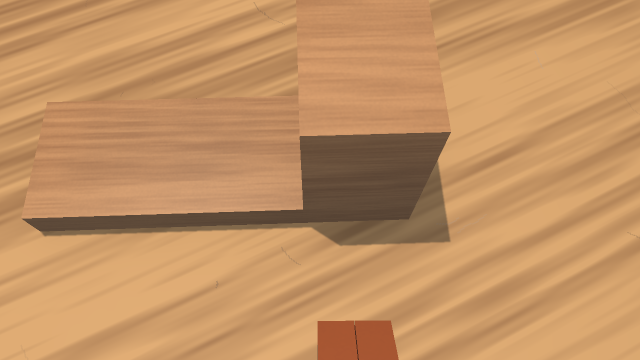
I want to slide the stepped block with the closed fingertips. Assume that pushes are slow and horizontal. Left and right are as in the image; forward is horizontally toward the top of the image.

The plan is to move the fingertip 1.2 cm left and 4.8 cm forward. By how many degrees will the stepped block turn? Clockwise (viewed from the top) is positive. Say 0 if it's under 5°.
0

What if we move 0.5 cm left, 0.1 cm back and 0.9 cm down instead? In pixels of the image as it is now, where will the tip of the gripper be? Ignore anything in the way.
[329, 357]
